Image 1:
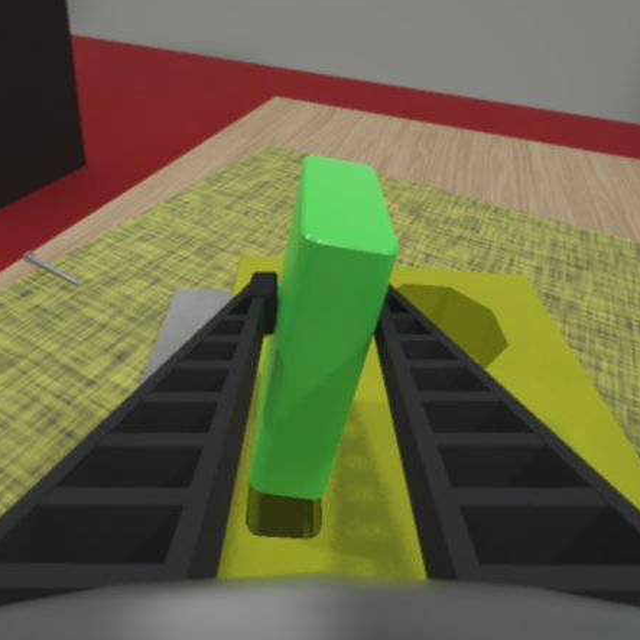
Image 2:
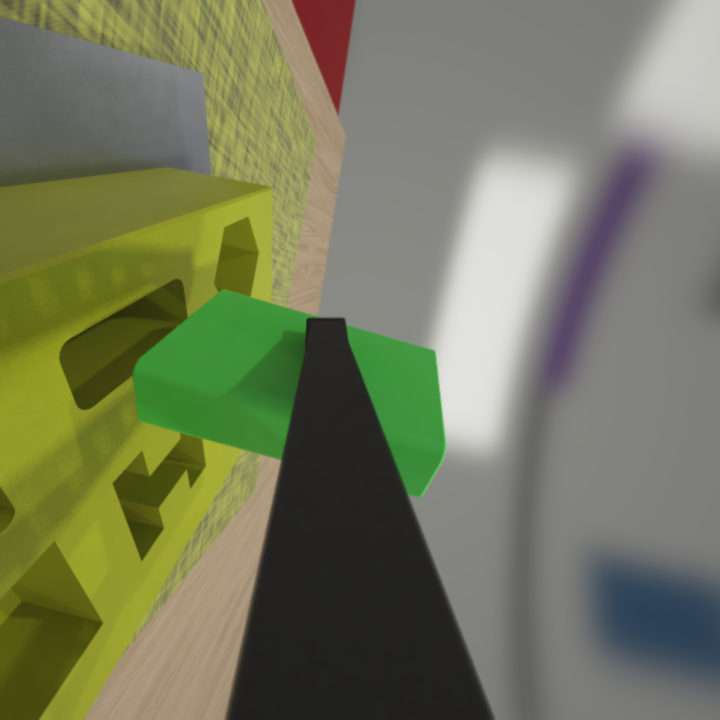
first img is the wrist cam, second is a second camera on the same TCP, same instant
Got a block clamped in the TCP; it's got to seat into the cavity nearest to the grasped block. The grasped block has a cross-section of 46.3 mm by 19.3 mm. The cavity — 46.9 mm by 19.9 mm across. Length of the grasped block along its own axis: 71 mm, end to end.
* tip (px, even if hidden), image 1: [290, 419]
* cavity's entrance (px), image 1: [287, 454]
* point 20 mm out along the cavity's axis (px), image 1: [291, 405]
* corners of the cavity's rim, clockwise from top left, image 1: [260, 389], [320, 393], [322, 540], [243, 535]
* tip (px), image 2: [187, 346]
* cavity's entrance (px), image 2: [138, 335]
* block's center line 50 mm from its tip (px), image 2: [359, 395]
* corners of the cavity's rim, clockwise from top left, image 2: [53, 347], [182, 274], [189, 329], [80, 417]
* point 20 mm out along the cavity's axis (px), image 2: [206, 350]
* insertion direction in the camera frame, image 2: [-0.98, -0.21, 0.06]
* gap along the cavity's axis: 14.5 mm
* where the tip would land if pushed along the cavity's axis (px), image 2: [138, 335]
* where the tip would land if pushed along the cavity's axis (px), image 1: [287, 454]
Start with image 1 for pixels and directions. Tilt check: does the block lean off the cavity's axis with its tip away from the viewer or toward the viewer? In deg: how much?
toward, 3 degrees
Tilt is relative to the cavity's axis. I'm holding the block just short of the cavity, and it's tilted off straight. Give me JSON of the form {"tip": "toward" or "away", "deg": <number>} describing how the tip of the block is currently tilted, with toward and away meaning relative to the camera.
{"tip": "toward", "deg": 3}
